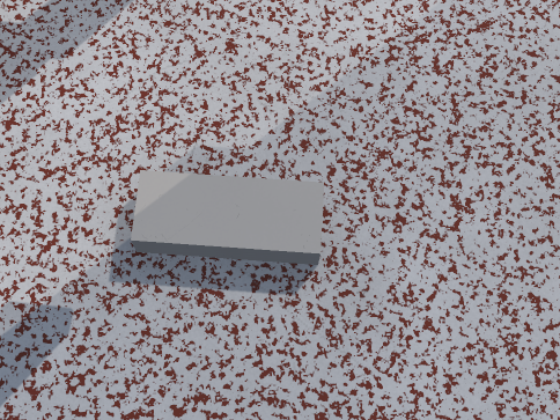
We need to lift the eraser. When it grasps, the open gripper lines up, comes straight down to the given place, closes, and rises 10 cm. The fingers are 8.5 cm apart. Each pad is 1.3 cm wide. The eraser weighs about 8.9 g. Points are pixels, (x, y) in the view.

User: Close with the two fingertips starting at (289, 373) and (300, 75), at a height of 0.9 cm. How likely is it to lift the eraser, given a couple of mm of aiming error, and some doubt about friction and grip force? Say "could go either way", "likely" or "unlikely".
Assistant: could go either way
